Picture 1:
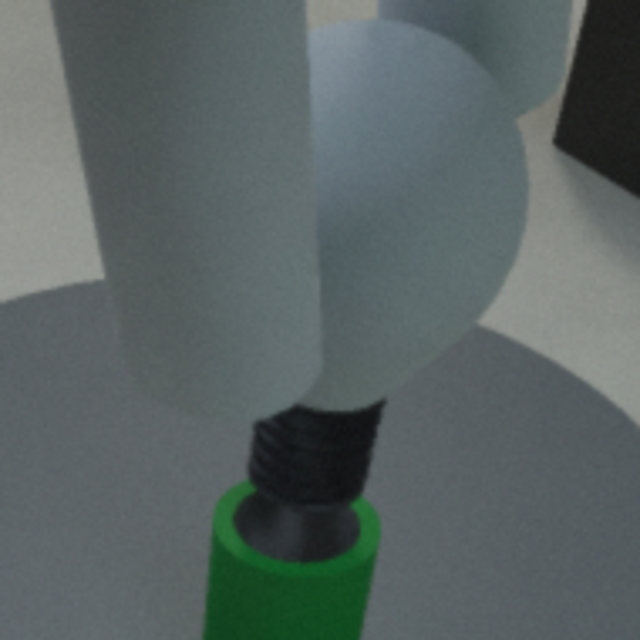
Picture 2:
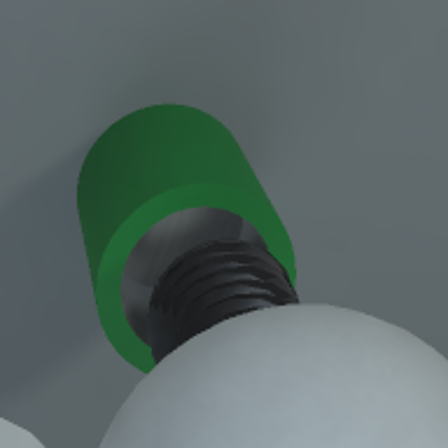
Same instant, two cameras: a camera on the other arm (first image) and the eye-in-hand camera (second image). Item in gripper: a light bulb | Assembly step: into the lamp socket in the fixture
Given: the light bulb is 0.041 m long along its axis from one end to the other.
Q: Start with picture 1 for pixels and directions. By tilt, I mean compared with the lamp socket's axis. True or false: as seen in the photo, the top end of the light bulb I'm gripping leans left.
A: False
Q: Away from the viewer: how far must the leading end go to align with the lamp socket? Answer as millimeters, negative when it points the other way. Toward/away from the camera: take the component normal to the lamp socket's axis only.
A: -1
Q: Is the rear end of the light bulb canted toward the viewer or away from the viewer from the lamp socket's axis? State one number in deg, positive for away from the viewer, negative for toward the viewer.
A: -2
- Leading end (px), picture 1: (305, 478)
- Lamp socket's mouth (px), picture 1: (296, 522)
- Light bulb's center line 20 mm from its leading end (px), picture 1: (341, 292)
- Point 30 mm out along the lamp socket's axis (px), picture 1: (337, 235)
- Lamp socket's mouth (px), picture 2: (197, 282)
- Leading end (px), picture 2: (219, 306)
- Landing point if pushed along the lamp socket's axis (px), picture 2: (208, 279)
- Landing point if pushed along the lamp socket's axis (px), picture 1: (300, 517)
